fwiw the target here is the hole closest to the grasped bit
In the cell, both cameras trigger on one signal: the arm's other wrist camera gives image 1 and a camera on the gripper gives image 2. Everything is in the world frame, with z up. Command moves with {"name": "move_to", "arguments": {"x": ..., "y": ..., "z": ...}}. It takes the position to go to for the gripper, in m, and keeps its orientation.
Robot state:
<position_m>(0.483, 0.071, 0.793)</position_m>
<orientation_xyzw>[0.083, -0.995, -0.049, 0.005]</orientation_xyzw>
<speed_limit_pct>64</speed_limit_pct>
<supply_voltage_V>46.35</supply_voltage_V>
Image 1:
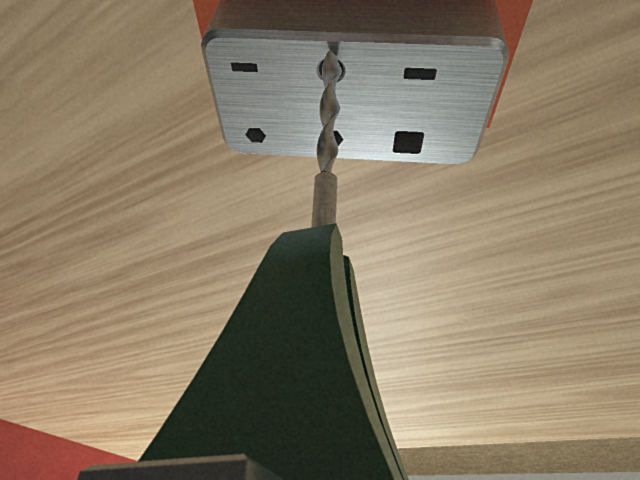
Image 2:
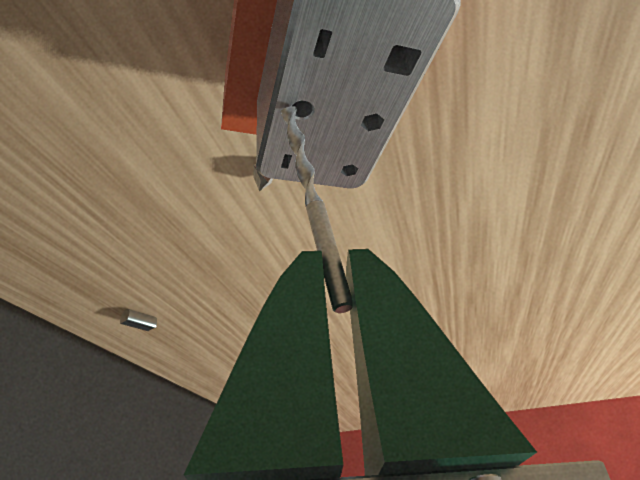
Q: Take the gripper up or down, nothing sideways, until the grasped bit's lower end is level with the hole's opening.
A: {"name": "move_to", "arguments": {"x": 0.483, "y": 0.071, "z": 0.791}}
